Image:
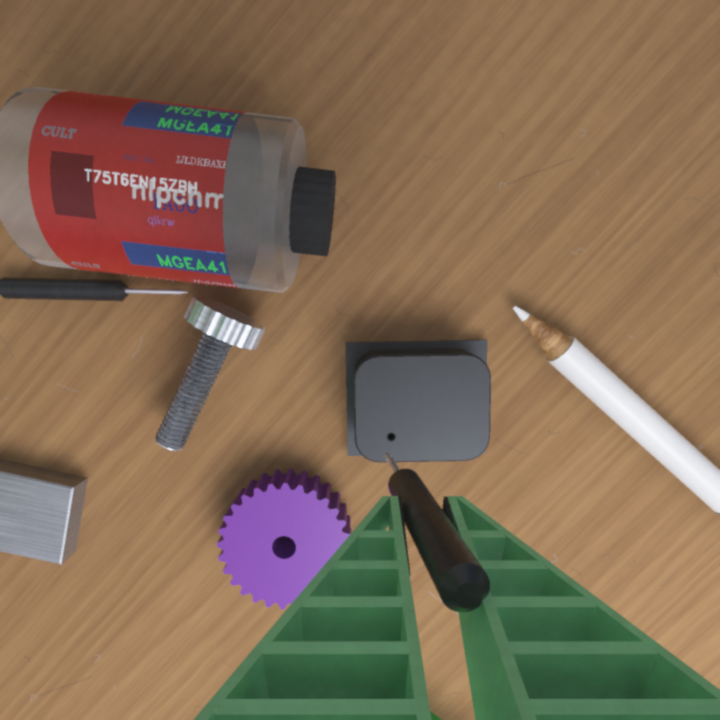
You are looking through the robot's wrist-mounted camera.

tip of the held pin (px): [386, 452]
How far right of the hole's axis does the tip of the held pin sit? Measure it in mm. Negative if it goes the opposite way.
-3
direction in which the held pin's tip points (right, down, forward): [-0.11, -0.11, 0.99]
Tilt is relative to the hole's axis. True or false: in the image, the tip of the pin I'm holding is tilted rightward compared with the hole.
False
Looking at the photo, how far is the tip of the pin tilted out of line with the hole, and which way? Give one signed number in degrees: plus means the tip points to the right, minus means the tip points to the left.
-7°
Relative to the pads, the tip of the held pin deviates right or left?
left
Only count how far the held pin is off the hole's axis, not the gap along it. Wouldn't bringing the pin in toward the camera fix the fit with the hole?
No
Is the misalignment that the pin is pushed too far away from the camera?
No
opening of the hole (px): [391, 436]
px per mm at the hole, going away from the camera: 2.6
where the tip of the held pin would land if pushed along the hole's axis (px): [380, 425]
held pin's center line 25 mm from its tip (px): [403, 482]
